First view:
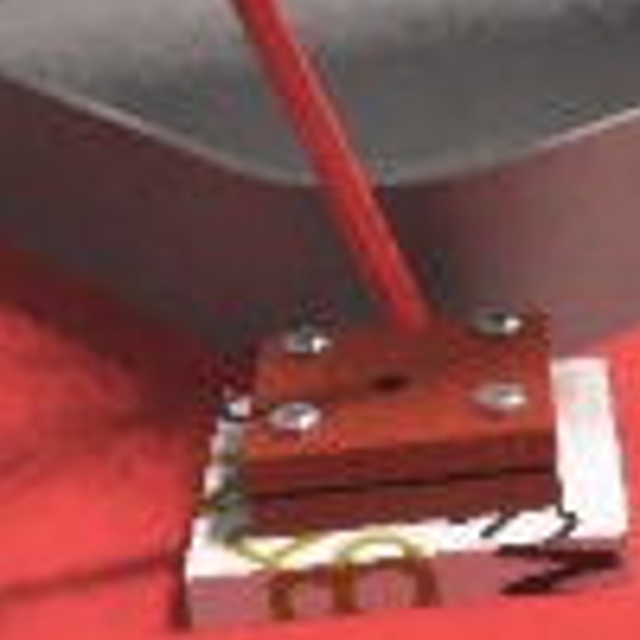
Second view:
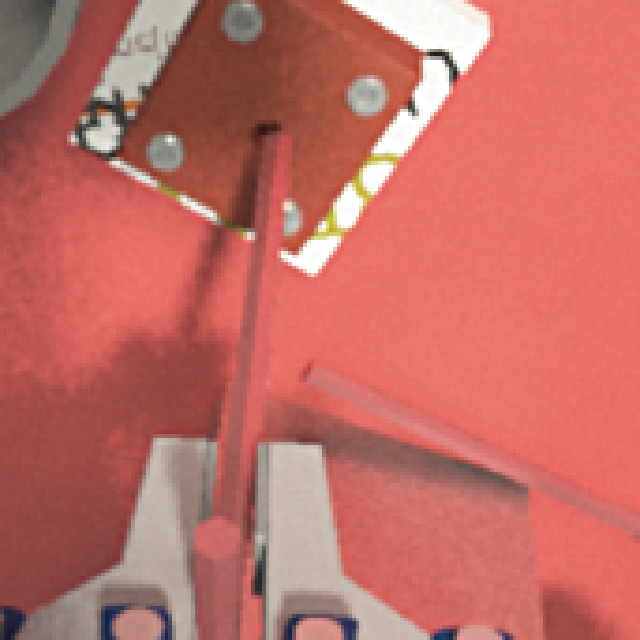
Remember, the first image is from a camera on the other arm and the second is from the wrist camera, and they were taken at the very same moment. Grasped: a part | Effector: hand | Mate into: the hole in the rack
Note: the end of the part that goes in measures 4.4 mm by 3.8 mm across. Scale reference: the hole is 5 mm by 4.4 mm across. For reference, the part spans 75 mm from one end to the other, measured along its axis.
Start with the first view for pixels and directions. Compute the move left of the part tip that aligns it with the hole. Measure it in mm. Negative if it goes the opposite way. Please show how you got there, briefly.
Tip at x=410, y=324, hole at x=385, y=384
Gap along the axis ≈ 7.0 mm
Pushed straight in, it lands at x=417, y=383
Its miss has a component of 31.6 px right
Scale that way ≈ 9.3 px/mm
Offset = 31.6 / 9.3 = 3.4 mm
Final answer: +3.4
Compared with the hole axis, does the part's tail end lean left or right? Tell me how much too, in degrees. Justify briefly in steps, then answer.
Tip at x=410, y=324
30 mm back along its center line: x=296, y=89
If it were straight, that would be at x=375, y=56
The difference has a component of 82.7 px left
At about 9.95 px/mm, that's 82.7 / 9.95 = 8.3 mm
Its tail end leans asin(8.3 / 30) = 16° that way, so its tip points right
Final answer: Left, 16 degrees
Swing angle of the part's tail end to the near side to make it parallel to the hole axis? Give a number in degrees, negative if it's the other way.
-7
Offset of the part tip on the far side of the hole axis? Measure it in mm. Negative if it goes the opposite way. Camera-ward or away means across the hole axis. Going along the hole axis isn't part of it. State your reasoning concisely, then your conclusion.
The first view: tip at x=410, y=324, hole at x=385, y=384
The second view: tip at x=278, y=142, hole at x=266, y=135
Let g be the gap along the axis, d the offset away from the first view's camera, and s the offset to the right in the first view
s ≈ 3.4 mm
In the first view it looks 6.1 mm out along the axis: 0.91 g + 0.42 d = 6.1
In the second view it looks 1.7 mm across the axis (right is positive): -0.96 d + 0.29 s = 1.7
Solving: g = 7.0 mm, d = -0.7 mm
Final answer: -0.7
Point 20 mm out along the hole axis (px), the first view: x=363, y=213
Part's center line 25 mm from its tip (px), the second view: x=261, y=290
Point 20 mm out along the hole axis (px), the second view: x=254, y=210
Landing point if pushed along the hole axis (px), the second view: x=282, y=117
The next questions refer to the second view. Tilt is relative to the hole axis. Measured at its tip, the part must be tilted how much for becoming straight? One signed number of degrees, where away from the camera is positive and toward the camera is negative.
+17°
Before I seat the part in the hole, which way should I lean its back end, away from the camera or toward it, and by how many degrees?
Toward the camera, by 17 degrees.
